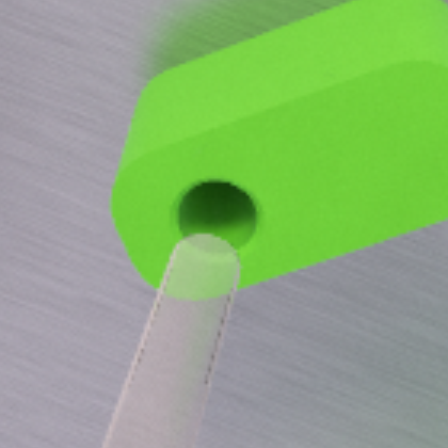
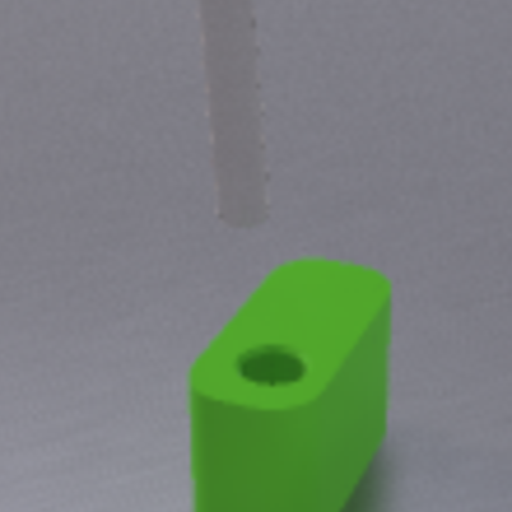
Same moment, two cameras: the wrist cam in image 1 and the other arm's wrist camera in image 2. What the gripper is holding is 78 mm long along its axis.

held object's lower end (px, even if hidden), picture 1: (206, 262)
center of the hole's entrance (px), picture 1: (216, 221)
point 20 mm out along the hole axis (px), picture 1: (209, 277)
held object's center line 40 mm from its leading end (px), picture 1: (159, 411)
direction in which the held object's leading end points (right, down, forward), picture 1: [0.20, -0.31, 0.93]
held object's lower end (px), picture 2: (244, 217)
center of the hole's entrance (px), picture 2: (273, 364)
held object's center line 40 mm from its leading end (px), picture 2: (228, 33)
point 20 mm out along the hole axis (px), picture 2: (273, 280)
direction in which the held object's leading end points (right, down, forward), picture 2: [-0.02, 0.84, 0.54]
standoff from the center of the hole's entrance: 31 mm
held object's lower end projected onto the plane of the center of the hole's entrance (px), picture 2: (246, 349)
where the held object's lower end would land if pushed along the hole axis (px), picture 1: (218, 175)

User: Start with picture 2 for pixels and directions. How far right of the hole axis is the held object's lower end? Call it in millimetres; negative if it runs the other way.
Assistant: -6

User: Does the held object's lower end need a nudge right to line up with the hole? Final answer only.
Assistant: yes

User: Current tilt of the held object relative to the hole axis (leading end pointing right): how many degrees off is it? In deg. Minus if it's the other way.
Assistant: 3.4

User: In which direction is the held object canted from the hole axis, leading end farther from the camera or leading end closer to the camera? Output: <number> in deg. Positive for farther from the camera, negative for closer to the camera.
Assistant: 3.2

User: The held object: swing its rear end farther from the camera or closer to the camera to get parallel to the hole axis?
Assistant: farther

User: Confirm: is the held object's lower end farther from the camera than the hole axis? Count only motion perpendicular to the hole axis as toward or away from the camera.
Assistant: yes
